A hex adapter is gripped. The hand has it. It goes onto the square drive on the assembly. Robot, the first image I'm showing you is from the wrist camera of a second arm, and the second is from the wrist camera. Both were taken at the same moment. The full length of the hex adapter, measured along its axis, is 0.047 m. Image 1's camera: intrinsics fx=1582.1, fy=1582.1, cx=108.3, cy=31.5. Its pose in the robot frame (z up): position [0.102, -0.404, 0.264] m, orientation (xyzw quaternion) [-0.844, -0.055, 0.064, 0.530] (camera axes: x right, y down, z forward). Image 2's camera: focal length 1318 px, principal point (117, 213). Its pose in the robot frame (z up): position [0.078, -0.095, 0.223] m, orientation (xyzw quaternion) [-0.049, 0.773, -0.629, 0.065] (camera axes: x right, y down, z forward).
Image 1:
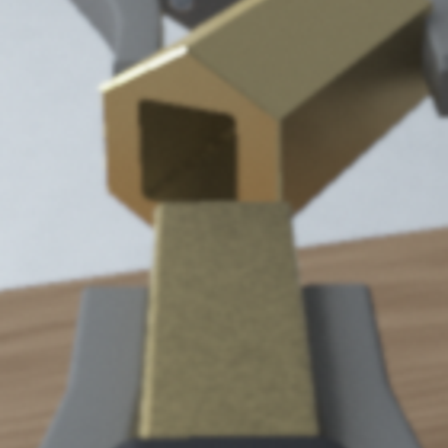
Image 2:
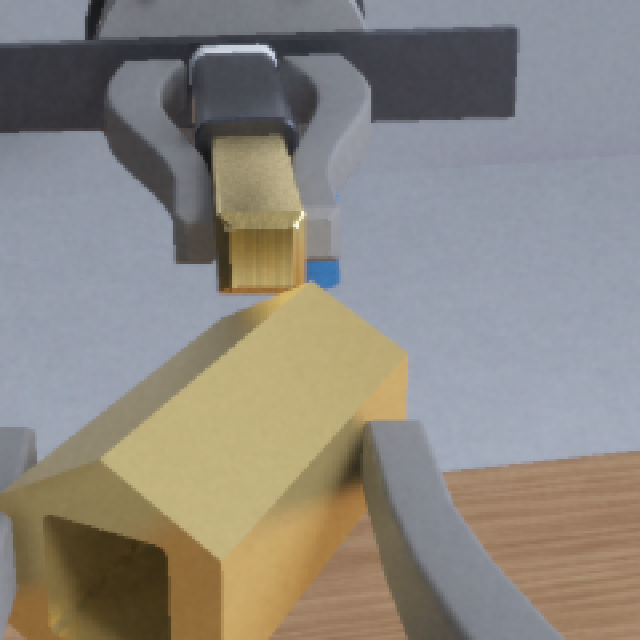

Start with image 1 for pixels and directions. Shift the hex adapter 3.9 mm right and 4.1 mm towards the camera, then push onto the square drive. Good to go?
No. Tilt the hex adapter's rear end 28° left, pivoting on its leading end. Then make that move, and guide it straight on.
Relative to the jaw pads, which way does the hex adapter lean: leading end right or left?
Left
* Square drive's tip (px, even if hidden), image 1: (224, 254)
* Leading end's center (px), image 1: (187, 158)
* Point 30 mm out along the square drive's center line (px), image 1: (221, 134)
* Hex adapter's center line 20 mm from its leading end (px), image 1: (265, 101)
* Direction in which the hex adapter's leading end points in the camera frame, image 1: [-0.53, 0.30, -0.80]
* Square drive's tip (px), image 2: (262, 258)
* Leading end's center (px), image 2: (312, 386)
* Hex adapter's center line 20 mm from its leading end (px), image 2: (238, 460)
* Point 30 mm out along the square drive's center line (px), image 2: (276, 346)
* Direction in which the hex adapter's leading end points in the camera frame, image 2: [0.51, -0.29, 0.81]
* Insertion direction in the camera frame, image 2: [0.04, -0.32, 0.95]
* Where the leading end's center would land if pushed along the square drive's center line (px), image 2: (290, 283)
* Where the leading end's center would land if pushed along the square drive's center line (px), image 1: (183, 292)
